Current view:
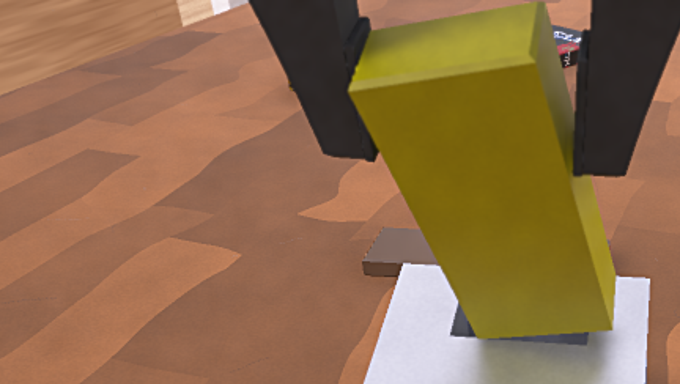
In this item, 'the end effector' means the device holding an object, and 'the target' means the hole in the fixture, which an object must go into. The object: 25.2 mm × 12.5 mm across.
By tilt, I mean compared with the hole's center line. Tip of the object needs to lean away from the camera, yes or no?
No
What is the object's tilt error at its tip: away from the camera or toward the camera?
The tip is off by 5° away from the camera.
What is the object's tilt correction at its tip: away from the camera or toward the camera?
The tip needs 5° toward the camera.
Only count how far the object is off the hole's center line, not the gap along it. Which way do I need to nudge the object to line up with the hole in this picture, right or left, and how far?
Left, 4.9 mm
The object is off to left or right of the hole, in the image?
Right
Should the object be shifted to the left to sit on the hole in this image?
Yes
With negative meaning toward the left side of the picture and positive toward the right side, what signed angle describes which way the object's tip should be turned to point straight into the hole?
-12°
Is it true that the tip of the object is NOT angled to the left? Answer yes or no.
yes
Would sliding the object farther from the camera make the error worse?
No
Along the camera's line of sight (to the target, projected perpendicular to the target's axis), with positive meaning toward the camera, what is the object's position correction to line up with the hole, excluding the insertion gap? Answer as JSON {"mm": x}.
{"mm": -2.0}
